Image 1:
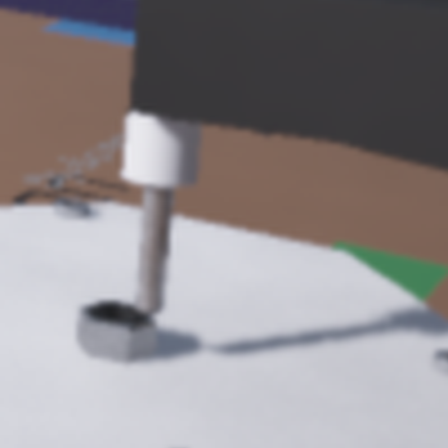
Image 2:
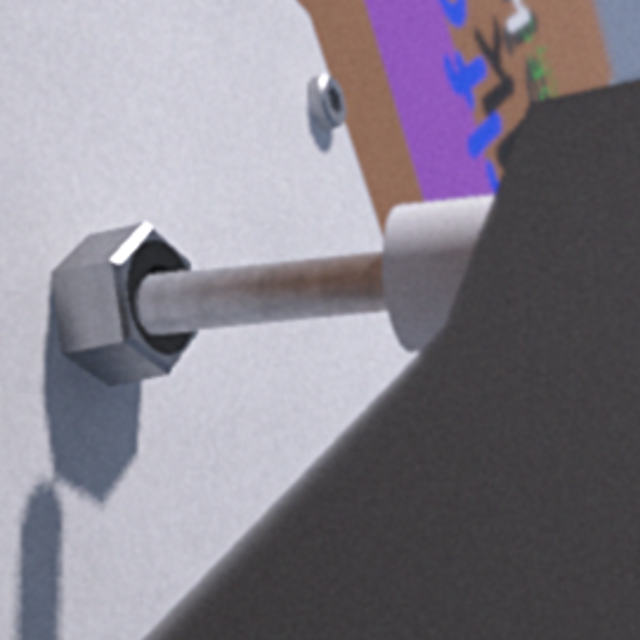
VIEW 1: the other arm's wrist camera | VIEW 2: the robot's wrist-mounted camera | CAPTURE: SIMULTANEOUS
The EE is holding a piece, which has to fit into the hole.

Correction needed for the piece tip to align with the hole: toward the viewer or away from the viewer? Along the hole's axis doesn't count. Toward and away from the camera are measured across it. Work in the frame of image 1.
Away
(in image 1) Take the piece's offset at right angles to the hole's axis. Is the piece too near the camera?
Yes
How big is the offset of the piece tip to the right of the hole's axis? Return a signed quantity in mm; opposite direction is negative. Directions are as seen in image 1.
+4
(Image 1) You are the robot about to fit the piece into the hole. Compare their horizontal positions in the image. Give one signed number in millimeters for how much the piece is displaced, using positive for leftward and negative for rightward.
-4 mm
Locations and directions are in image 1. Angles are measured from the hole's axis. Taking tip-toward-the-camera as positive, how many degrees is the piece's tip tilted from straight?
7 degrees
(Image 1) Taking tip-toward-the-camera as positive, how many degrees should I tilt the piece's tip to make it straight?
-7 degrees
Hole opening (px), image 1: (117, 313)
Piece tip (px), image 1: (149, 312)
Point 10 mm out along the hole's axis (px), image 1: (123, 242)
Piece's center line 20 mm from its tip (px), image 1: (161, 163)
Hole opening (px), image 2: (162, 297)
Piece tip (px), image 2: (145, 305)
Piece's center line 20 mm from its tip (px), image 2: (436, 275)
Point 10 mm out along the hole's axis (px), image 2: (292, 269)
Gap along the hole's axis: 2 mm
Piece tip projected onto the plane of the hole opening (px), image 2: (122, 310)
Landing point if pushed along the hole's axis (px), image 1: (148, 324)
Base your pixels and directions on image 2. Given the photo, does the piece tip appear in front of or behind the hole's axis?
In front
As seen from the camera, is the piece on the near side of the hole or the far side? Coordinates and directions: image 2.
near
